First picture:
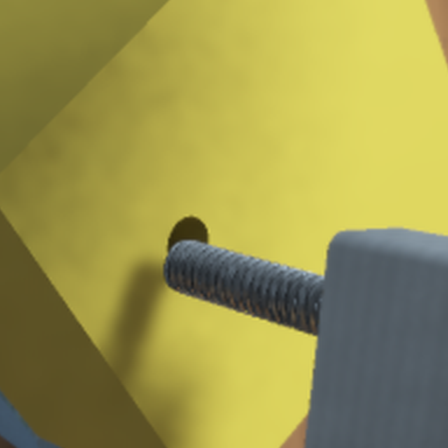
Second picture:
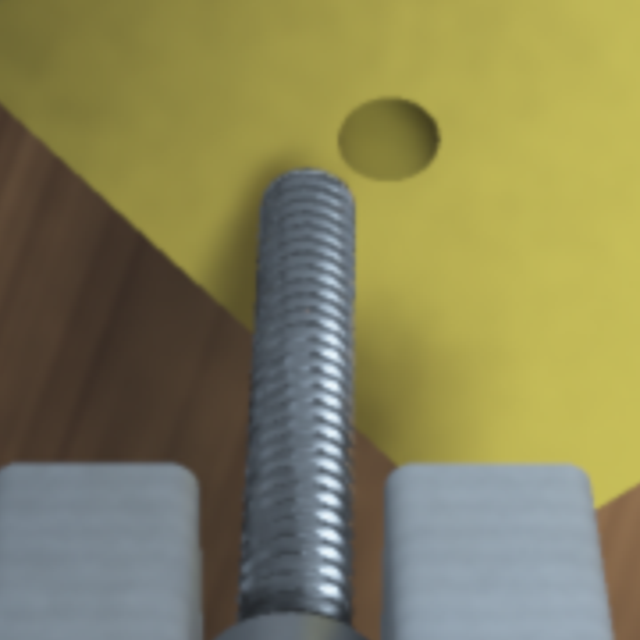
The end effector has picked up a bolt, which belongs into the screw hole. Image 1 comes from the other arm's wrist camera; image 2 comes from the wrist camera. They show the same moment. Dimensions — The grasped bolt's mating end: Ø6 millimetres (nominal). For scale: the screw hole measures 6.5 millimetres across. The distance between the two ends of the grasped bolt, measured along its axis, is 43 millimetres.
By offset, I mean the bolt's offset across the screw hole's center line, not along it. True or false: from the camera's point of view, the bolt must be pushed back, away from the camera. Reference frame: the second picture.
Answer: False
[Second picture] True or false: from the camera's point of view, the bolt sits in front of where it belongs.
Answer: False
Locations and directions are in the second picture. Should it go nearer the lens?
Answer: Yes
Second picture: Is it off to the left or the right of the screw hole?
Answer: left
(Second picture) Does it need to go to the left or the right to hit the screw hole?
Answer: right
